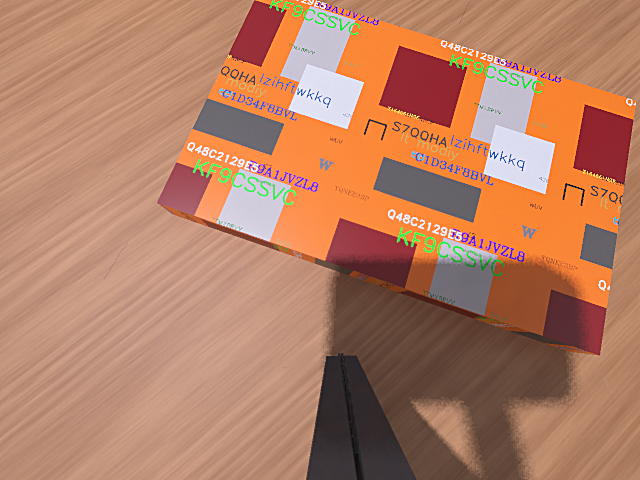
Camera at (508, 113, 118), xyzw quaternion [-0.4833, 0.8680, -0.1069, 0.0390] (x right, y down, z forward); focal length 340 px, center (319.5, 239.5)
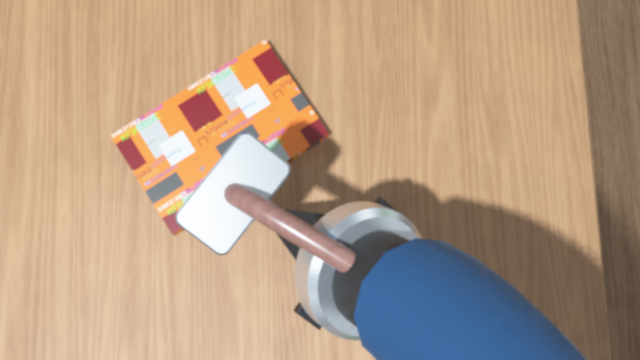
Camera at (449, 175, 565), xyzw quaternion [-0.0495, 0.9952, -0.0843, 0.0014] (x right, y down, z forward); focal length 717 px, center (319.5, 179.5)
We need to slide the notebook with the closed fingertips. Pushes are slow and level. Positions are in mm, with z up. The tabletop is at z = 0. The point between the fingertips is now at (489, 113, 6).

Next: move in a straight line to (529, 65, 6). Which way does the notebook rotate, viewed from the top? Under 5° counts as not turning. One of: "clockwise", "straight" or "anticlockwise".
straight

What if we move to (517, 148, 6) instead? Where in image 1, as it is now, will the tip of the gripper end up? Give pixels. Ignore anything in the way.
(195, 355)

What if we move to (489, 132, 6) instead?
(286, 408)

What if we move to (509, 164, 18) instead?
(141, 418)
